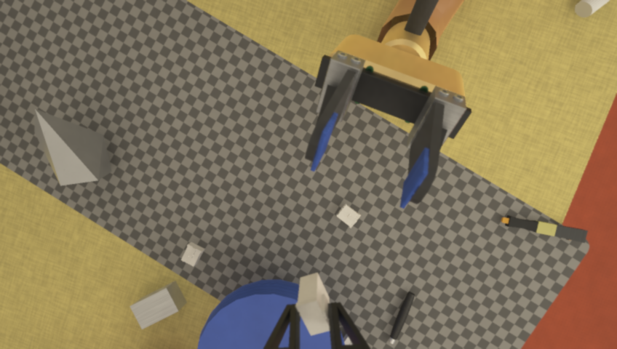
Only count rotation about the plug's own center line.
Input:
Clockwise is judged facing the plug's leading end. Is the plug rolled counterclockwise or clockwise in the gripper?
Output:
clockwise

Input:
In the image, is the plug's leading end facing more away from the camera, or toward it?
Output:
away
